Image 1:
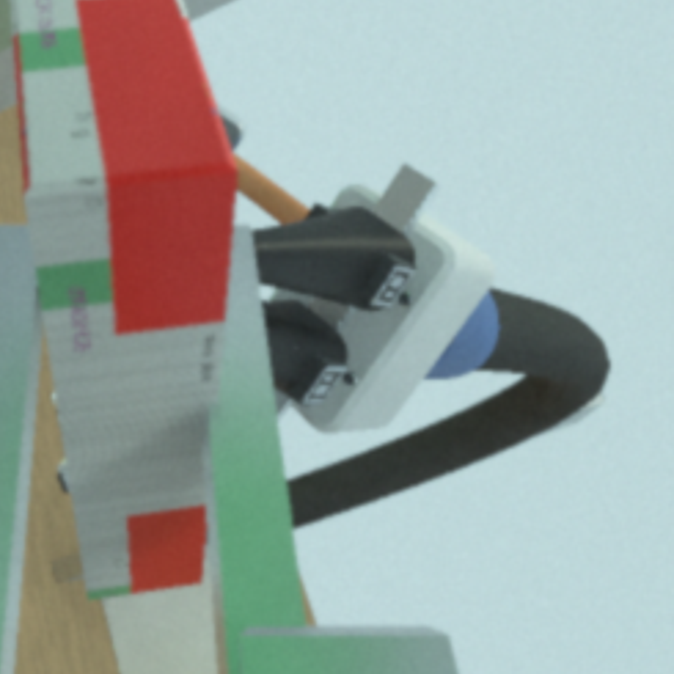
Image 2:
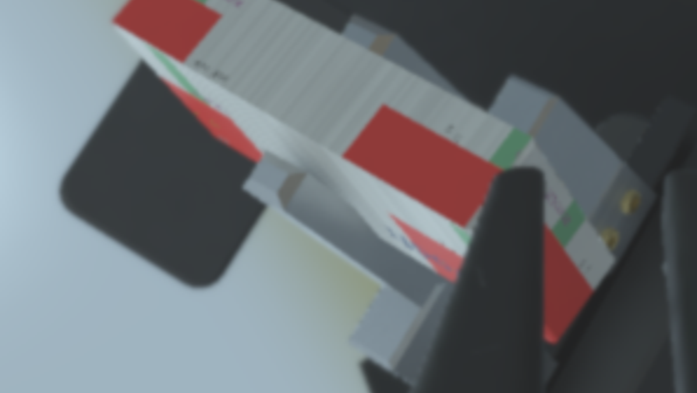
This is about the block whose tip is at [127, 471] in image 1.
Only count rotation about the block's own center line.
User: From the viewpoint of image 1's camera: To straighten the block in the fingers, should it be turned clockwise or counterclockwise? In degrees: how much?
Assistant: 8 degrees clockwise
